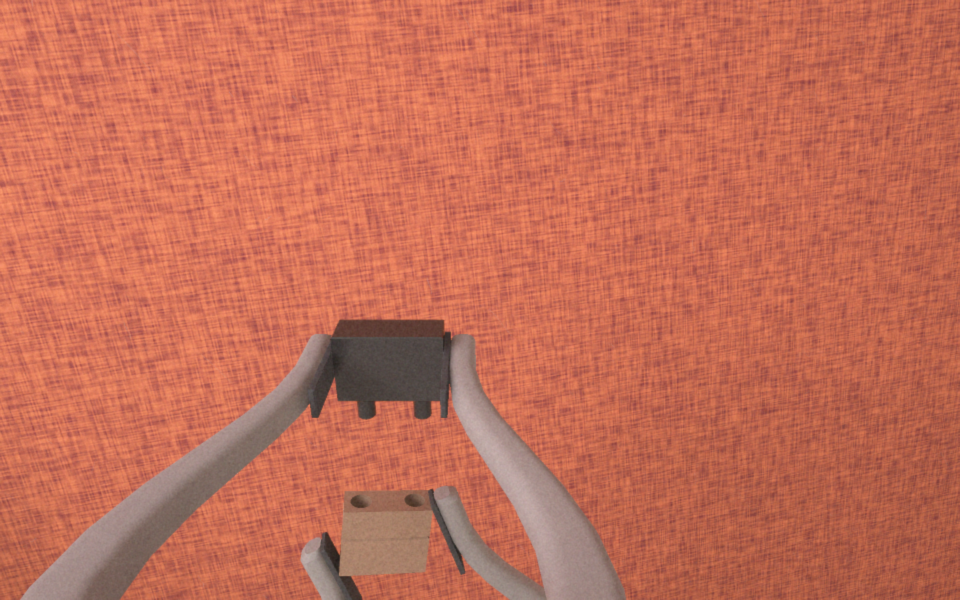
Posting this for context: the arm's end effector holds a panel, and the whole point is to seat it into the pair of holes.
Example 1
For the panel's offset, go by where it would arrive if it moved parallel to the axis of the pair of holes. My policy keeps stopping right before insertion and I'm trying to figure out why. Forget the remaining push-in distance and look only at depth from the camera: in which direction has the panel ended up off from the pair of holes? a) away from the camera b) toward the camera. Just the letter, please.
a
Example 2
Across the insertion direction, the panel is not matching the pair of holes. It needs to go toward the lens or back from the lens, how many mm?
Toward the lens, 1.1 mm.
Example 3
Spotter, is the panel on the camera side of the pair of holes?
No
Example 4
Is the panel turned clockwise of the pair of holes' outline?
Yes.
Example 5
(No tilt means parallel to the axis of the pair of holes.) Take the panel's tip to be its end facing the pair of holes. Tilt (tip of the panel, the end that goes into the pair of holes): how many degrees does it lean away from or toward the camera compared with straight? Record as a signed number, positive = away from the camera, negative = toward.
8.4°
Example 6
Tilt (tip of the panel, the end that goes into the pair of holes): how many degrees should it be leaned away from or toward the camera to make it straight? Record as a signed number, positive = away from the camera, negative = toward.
-8.4°
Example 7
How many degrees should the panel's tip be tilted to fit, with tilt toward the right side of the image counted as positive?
-7.6°
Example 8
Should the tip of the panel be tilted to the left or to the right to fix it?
The tip should be tilted to the left.
